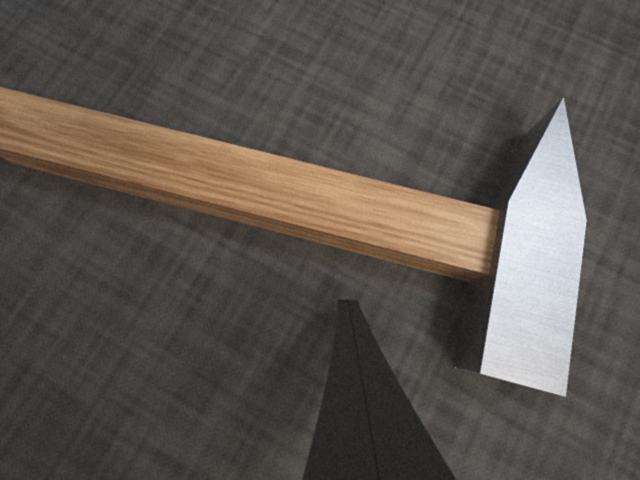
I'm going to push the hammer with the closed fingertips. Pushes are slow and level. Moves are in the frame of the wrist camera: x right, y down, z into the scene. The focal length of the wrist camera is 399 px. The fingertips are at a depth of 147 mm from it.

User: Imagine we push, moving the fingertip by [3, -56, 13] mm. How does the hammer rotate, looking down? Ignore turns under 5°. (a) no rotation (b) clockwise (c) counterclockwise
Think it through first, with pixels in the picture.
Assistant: The push goes from [346, 314] to [351, 169].
In the picture, it goes mostly up.
The center of mass is at [486, 254]. Projected to the push's height, it's at [482, 256].
The push's line passes left of the center of mass.
Pushing up, left of the center of mass, turns it clockwise.
Answer: b

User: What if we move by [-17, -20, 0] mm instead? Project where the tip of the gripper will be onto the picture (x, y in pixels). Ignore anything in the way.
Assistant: [300, 258]
